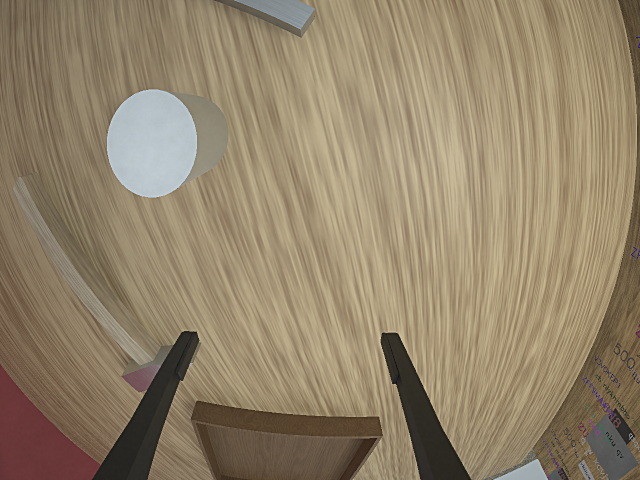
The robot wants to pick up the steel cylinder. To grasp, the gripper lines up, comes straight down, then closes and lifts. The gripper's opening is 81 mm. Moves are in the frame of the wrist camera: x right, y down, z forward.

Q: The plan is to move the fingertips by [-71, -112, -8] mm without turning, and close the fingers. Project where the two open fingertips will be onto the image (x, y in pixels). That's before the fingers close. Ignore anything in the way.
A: [87, 110] and [221, 84]

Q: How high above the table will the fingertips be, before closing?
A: 61 mm

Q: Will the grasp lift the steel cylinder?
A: No.
